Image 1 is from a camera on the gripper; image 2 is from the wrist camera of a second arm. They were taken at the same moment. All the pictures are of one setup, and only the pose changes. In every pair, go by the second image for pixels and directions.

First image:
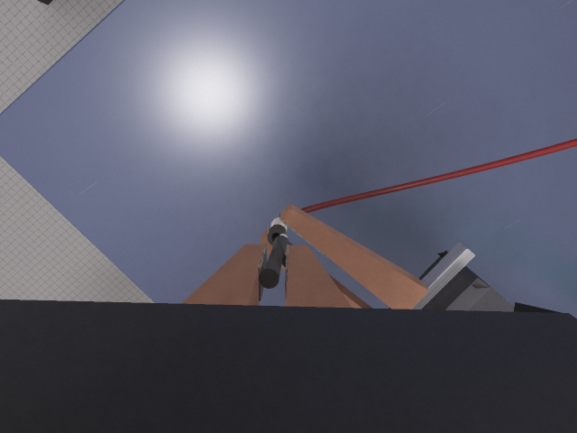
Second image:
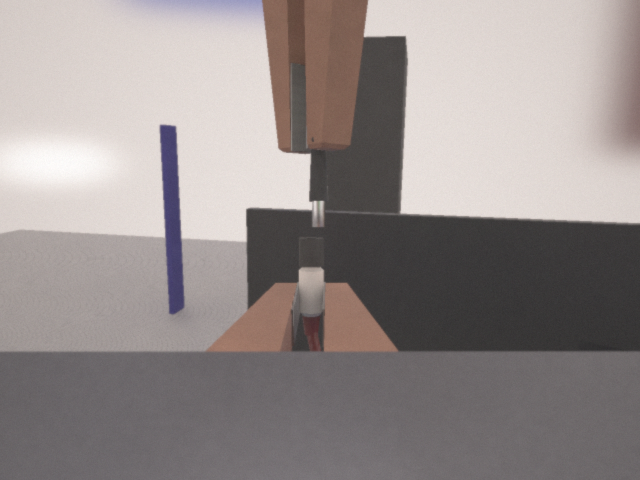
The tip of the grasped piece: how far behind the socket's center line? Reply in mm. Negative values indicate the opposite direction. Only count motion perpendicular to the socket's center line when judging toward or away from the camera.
-2
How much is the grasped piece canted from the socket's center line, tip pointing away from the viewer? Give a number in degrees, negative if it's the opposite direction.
-3
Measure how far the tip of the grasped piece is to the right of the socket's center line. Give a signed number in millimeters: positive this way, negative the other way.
2
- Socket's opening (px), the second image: [311, 237]
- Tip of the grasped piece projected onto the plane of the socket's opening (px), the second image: [318, 238]

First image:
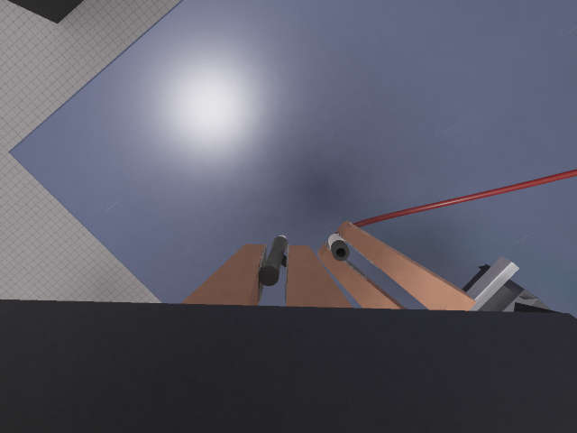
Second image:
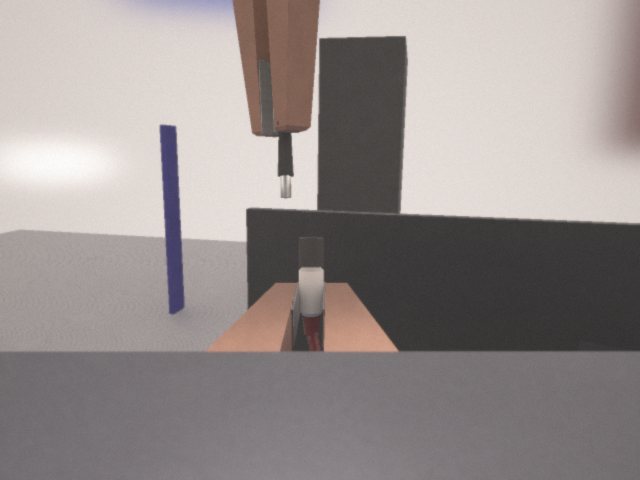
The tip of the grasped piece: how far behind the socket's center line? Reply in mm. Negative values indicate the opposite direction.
26
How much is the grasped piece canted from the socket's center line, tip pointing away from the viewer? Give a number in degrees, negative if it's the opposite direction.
-3
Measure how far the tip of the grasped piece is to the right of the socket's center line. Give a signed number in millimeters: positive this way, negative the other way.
-8
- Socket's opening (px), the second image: [311, 237]
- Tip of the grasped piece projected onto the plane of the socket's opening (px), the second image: [286, 233]

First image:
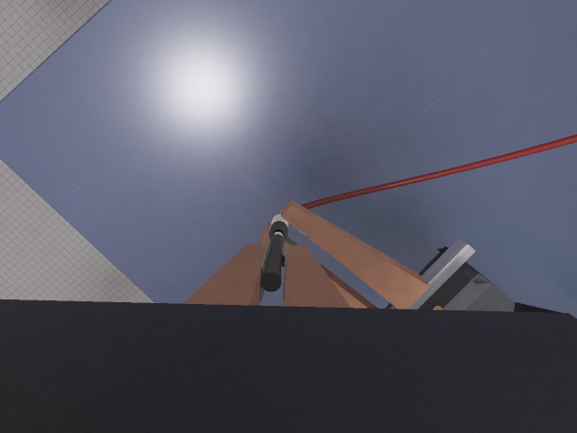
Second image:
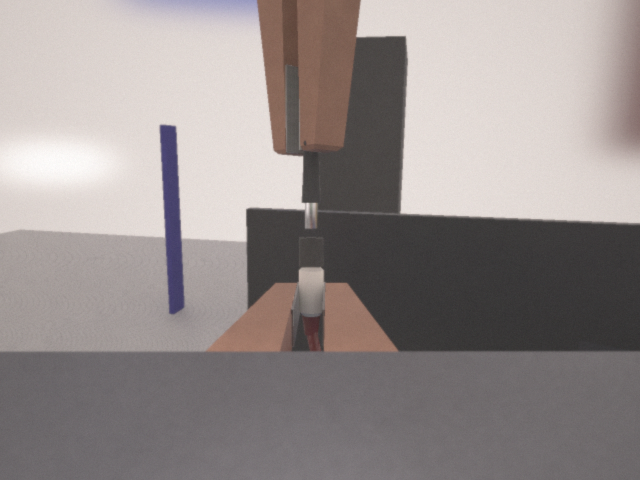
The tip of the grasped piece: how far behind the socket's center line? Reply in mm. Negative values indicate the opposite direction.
0
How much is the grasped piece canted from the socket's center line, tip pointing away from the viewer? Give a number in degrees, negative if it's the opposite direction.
0
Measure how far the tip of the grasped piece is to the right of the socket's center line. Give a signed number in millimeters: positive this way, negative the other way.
0
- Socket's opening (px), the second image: [311, 237]
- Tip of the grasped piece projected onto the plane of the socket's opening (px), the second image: [311, 237]
